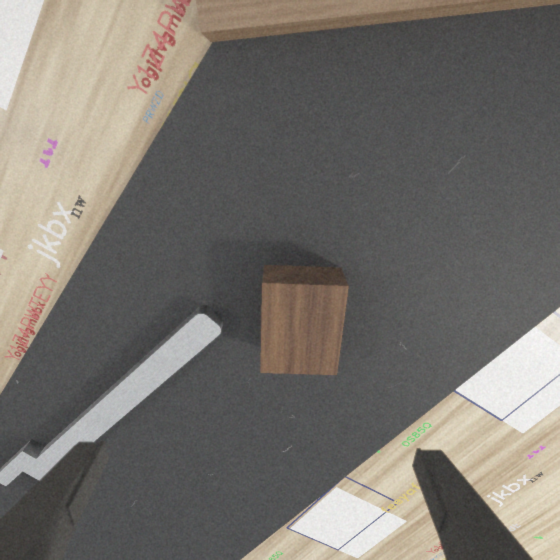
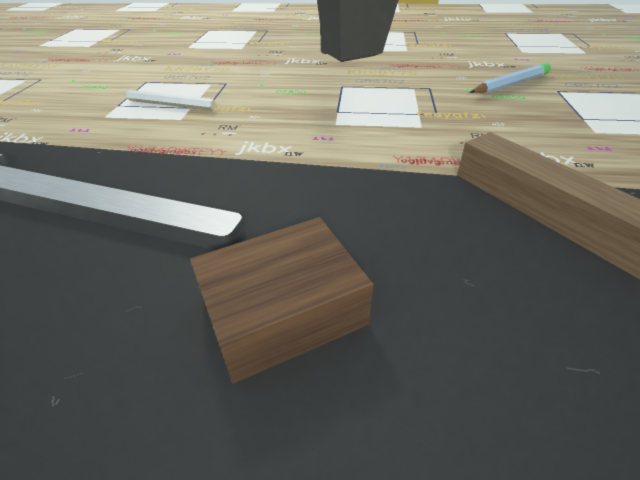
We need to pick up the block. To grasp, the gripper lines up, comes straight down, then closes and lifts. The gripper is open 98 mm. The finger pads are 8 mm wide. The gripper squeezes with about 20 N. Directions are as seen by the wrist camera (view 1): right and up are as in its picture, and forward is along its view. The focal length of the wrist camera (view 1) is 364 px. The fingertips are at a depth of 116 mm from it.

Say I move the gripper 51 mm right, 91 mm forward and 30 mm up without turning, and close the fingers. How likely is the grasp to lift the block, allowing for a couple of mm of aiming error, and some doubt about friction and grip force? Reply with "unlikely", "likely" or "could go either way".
unlikely

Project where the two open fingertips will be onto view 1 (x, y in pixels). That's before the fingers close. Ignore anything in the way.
(273, 322) and (444, 327)

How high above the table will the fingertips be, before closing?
14 mm
